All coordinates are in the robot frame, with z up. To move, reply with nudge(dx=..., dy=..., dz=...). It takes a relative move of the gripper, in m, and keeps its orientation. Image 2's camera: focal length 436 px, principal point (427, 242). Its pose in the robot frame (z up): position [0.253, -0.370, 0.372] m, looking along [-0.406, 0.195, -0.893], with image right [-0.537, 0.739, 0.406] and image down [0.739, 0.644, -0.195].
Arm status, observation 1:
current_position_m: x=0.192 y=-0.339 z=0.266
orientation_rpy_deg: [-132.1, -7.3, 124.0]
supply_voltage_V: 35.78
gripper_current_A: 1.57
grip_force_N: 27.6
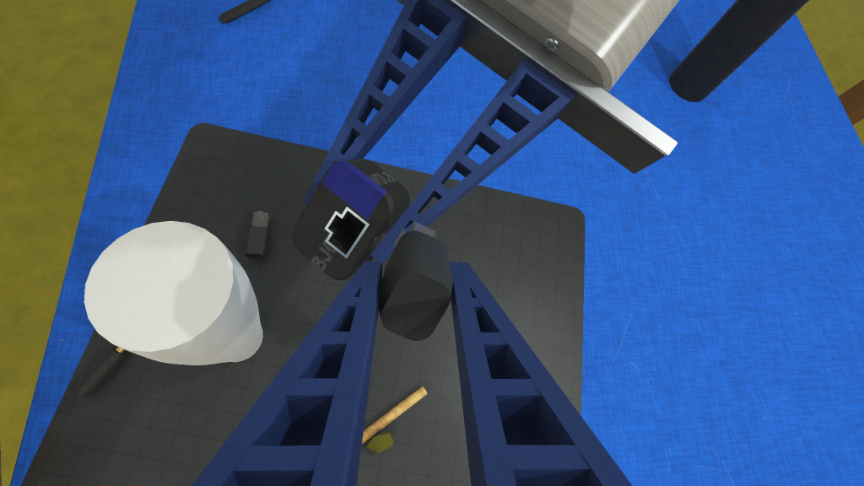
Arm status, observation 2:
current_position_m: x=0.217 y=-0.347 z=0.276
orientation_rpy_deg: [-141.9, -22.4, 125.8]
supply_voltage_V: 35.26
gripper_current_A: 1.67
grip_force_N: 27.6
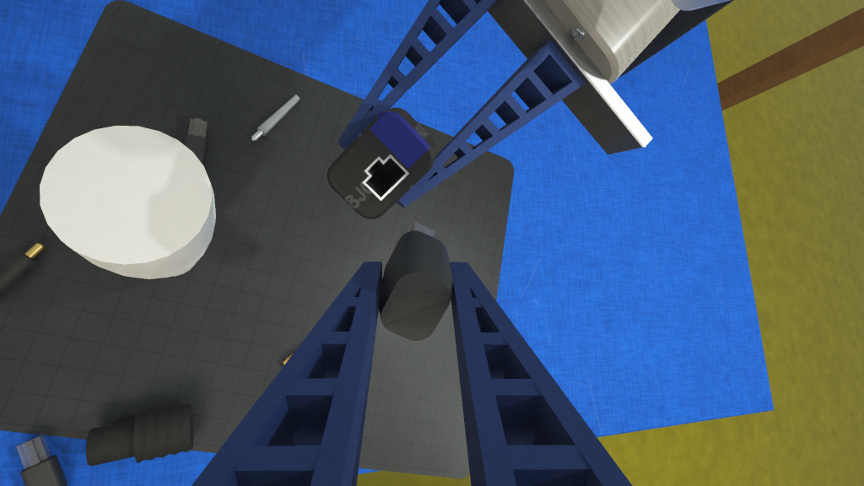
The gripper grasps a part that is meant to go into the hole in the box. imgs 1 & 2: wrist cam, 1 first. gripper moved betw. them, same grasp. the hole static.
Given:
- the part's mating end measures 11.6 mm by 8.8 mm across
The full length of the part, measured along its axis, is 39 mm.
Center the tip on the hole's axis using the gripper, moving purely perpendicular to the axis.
nudge(dx=-0.001, dy=-0.018, dz=0.001)

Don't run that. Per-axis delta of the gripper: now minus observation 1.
x=0.025 y=-0.008 z=0.010
